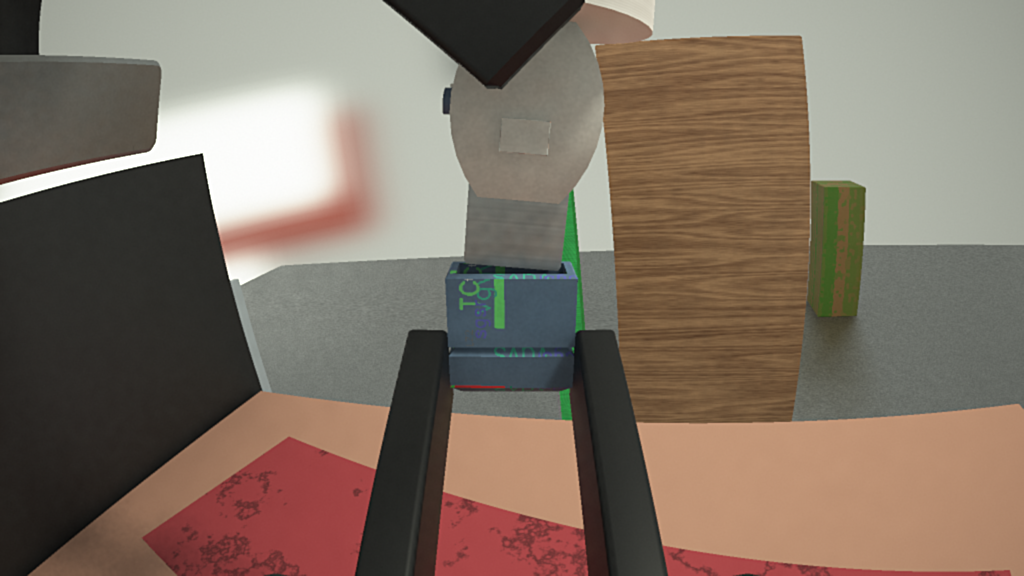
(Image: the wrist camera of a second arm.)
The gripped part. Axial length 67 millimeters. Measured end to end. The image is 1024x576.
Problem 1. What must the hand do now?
Swing the gripped part's tail end 5° left, pivoting on its tip. Then guide it straight in.

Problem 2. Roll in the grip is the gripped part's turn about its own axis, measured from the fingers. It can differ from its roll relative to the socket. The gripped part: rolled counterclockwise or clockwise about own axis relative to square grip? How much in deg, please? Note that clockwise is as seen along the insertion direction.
counterclockwise, 1°
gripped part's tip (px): (512, 263)
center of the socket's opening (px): (511, 268)
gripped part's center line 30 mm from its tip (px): (526, 102)
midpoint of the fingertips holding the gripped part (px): (536, 65)
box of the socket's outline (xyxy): [455, 263, 567, 274]
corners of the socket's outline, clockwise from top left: (459, 263), (563, 263), (567, 274), (455, 274)
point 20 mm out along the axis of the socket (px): (511, 161)
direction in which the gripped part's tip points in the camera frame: [-0.08, 0.95, 0.31]

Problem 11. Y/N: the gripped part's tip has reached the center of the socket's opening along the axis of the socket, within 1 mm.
yes
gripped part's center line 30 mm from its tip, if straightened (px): (512, 101)
